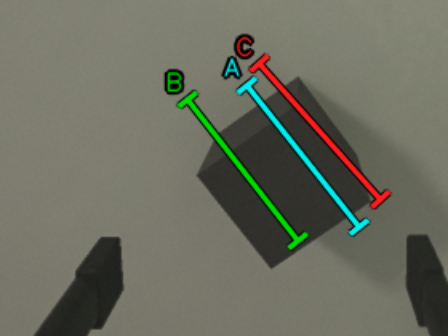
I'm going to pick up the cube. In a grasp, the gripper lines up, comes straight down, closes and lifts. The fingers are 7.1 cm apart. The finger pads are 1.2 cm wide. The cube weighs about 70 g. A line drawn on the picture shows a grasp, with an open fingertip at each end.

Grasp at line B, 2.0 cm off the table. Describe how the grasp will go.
It's held firmly, and lifts cleanly.
